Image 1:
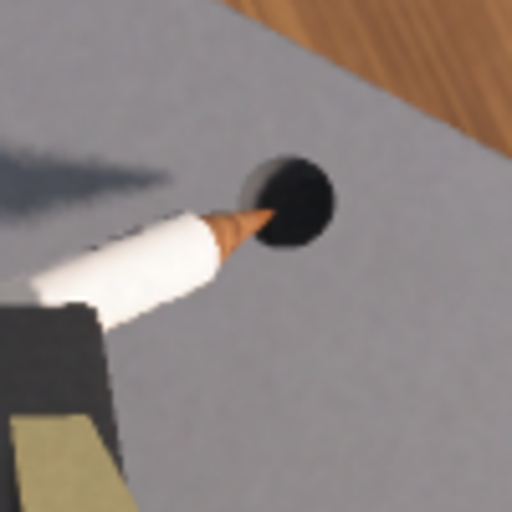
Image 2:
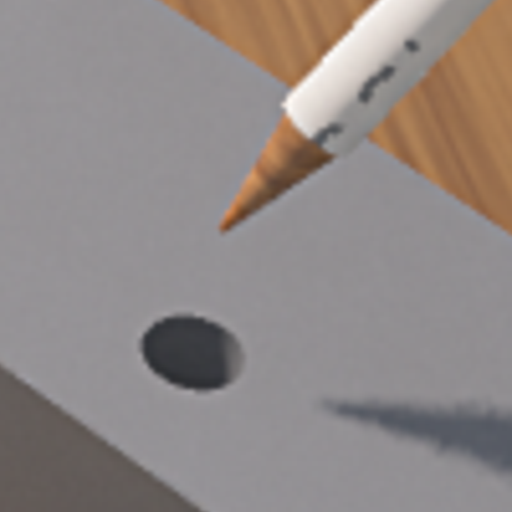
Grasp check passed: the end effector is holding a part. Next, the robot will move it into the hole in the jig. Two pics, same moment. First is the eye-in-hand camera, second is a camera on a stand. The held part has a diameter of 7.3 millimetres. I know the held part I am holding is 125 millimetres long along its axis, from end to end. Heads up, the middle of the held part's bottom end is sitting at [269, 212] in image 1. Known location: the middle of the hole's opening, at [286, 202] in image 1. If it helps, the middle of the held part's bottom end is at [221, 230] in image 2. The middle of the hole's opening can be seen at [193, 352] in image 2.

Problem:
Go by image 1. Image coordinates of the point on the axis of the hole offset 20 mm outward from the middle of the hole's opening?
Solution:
[258, 181]
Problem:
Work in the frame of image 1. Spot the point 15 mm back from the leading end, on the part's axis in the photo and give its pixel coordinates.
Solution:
[170, 256]
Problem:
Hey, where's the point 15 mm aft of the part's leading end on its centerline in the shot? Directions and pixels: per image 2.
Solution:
[331, 112]
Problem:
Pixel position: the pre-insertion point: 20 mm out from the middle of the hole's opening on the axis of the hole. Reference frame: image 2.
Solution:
[234, 197]
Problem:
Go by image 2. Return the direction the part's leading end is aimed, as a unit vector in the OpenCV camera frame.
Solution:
[-0.58, 0.72, 0.38]
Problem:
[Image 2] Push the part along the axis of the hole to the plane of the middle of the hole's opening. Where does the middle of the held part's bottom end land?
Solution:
[193, 335]
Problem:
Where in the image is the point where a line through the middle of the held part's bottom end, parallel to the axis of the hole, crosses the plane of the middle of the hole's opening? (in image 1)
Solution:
[288, 225]
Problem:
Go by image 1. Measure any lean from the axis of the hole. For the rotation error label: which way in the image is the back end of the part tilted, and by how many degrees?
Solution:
Left, 28°
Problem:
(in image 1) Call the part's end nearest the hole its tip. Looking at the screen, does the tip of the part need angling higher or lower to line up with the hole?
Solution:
Lower
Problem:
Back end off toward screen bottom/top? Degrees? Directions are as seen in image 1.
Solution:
Toward screen bottom, 19°
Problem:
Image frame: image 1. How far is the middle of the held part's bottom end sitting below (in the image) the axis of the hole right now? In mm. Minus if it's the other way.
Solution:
+2.3
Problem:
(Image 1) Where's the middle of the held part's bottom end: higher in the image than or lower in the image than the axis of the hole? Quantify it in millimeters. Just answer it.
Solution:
2.3 mm lower
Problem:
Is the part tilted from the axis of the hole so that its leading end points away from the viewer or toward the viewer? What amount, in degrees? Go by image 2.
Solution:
24° toward
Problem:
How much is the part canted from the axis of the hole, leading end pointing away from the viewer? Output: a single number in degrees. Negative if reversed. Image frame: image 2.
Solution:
-24
